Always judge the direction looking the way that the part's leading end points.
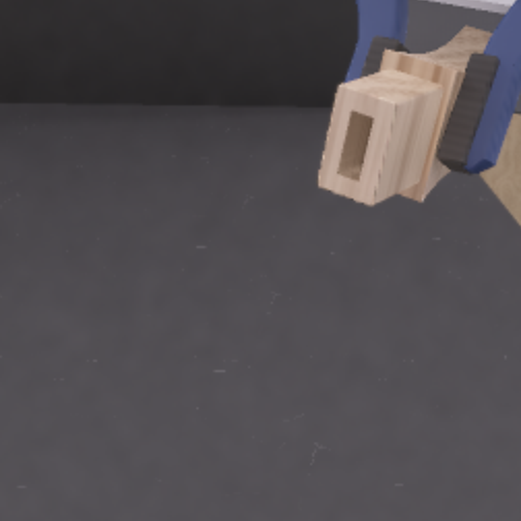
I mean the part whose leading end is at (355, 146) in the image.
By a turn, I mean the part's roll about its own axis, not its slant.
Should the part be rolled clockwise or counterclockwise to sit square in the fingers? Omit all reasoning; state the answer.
Clockwise
